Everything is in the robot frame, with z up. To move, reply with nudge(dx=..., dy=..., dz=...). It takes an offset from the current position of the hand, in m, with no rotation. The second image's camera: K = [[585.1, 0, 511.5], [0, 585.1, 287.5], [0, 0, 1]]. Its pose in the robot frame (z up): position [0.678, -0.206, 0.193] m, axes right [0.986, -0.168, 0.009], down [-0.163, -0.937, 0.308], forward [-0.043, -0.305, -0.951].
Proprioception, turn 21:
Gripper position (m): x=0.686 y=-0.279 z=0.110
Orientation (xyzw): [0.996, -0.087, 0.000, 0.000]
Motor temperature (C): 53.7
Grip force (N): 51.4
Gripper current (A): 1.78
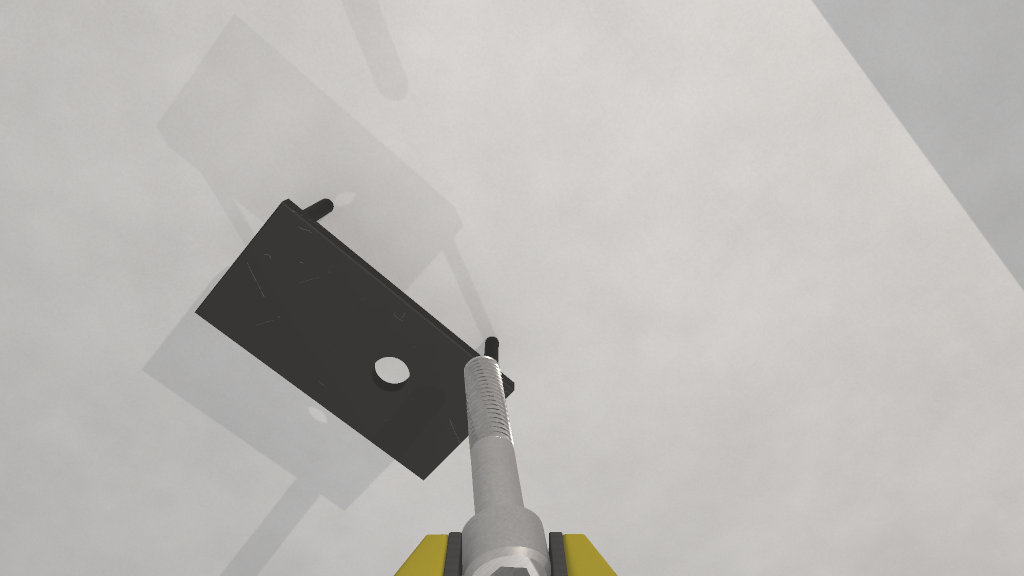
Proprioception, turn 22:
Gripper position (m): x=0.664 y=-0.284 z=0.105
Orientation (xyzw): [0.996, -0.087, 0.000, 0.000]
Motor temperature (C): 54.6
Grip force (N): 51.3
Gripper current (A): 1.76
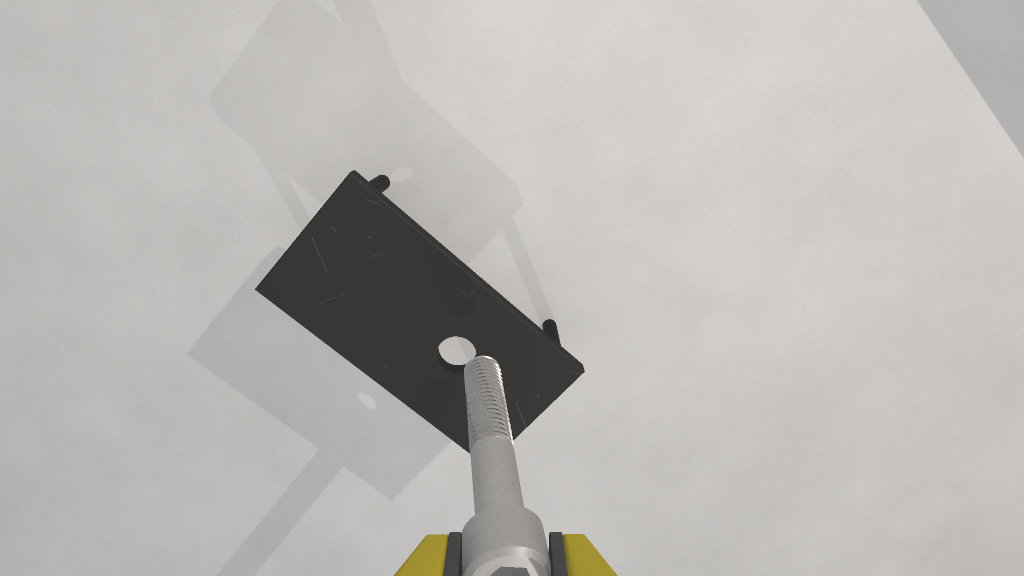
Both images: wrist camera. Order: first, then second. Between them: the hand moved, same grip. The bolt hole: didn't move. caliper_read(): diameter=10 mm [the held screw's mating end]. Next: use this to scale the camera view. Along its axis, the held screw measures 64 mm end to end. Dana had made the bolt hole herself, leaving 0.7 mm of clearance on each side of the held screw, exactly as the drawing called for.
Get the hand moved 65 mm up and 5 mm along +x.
nudge(dx=0.005, dy=0.000, dz=0.065)
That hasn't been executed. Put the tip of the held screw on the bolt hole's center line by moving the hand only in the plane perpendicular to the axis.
nudge(dx=-0.008, dy=0.000, dz=0.000)
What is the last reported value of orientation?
[0.996, -0.087, 0.000, 0.000]
